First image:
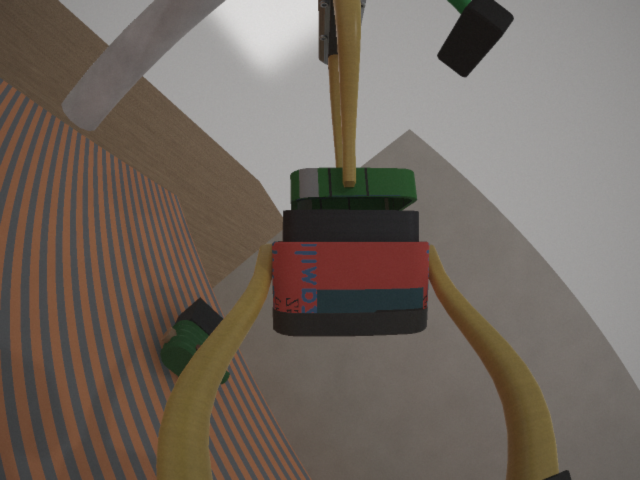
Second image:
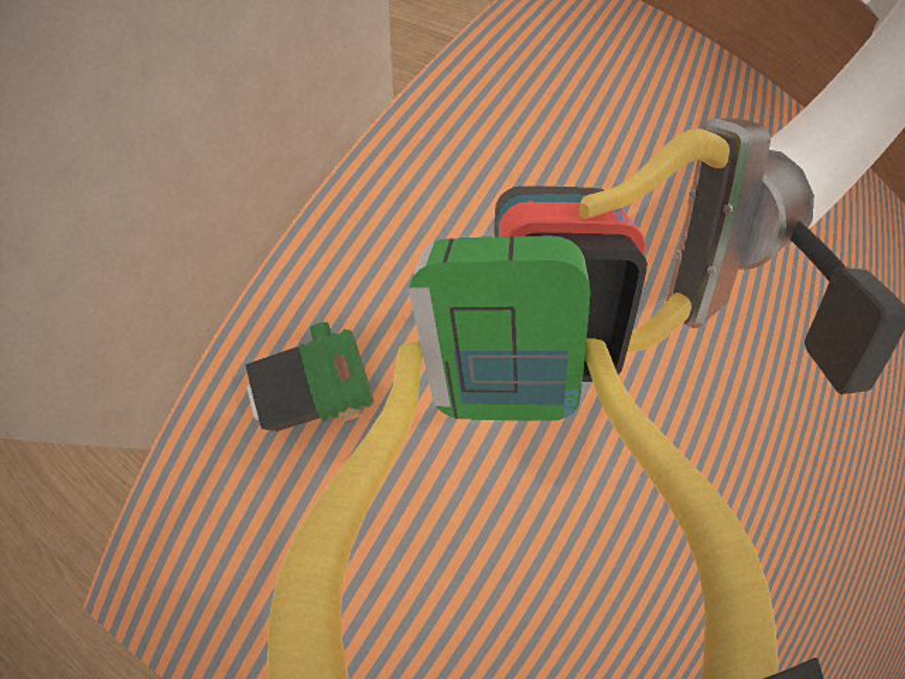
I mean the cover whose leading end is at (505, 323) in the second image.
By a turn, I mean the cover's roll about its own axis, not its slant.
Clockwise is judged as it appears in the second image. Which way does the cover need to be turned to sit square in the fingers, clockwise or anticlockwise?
clockwise
